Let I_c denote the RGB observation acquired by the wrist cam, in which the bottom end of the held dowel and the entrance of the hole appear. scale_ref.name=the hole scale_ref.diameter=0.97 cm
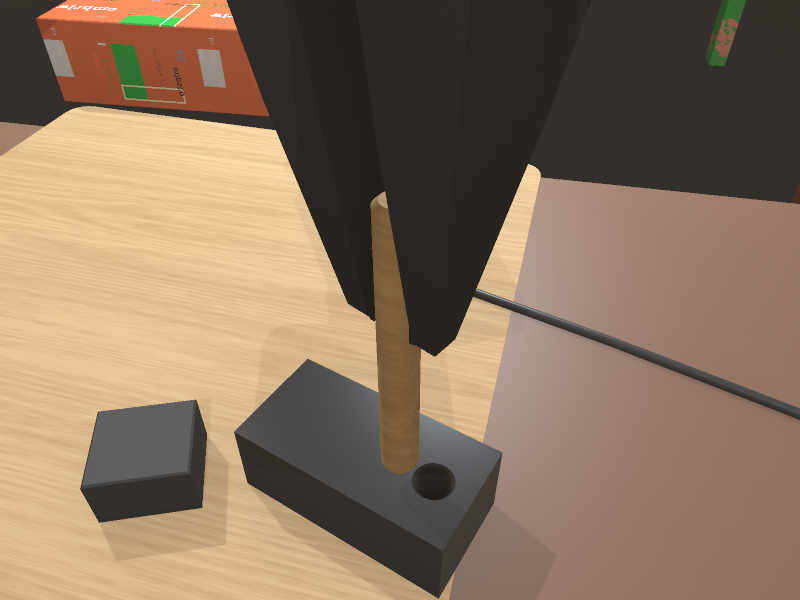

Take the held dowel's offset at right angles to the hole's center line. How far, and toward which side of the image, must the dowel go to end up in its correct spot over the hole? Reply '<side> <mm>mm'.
right 8.4mm
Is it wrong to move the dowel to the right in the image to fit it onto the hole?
No
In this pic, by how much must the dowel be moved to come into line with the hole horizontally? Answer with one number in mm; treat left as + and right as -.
-8.4 mm
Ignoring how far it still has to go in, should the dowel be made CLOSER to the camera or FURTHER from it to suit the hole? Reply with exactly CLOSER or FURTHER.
CLOSER
